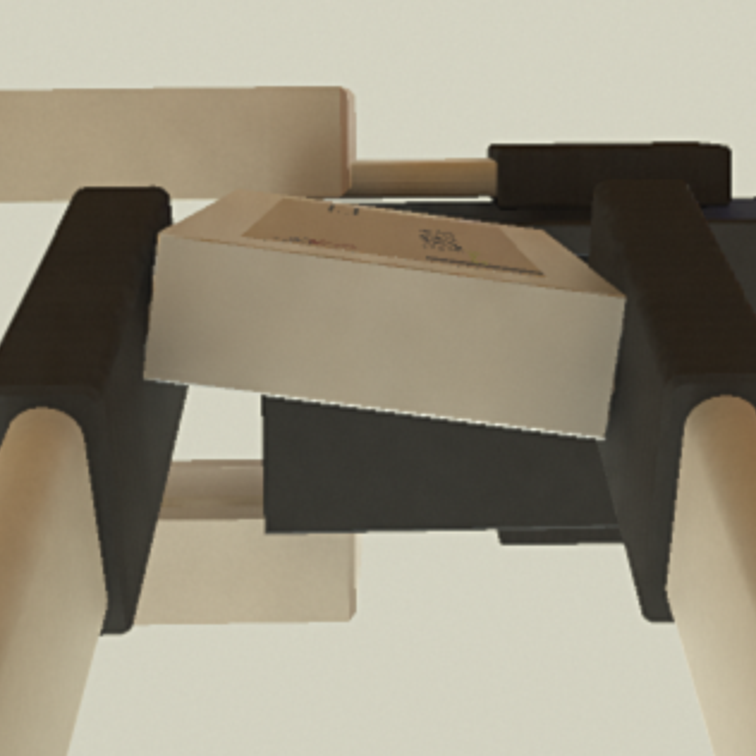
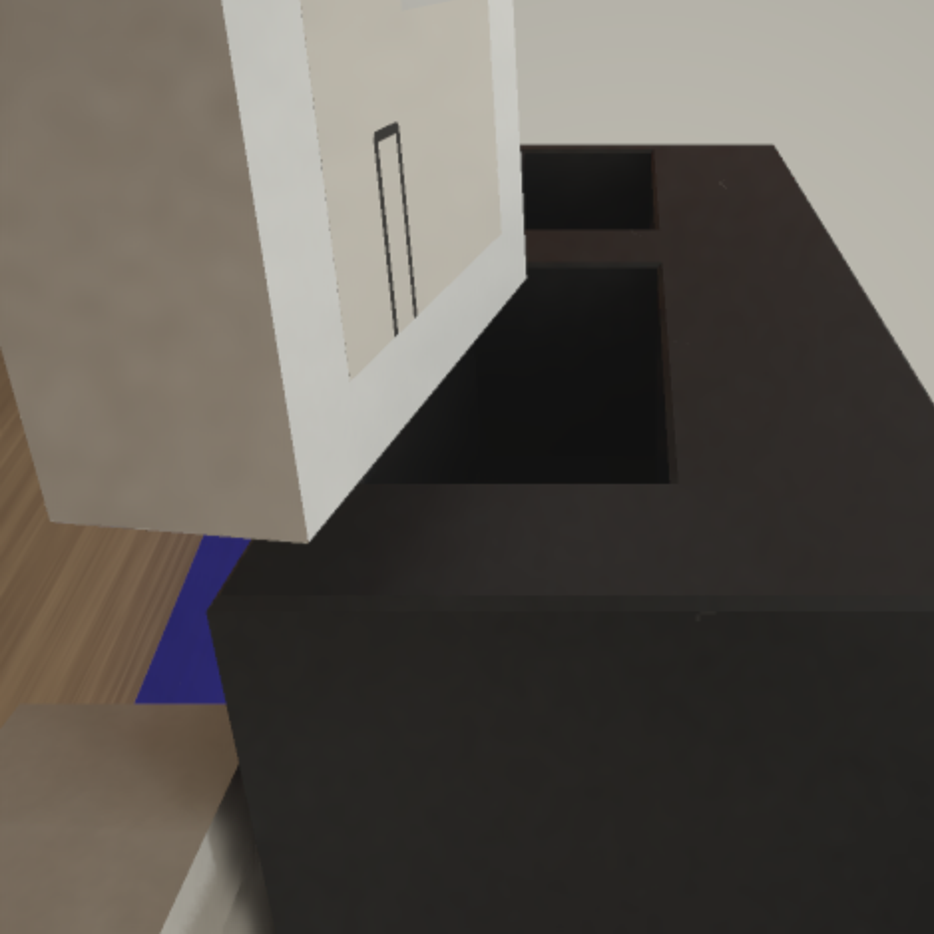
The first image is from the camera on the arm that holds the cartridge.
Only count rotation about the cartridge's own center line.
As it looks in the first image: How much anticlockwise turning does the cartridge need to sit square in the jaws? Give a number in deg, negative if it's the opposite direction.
9
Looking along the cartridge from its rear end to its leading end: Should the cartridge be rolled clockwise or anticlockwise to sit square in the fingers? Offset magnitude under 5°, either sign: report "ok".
Anticlockwise
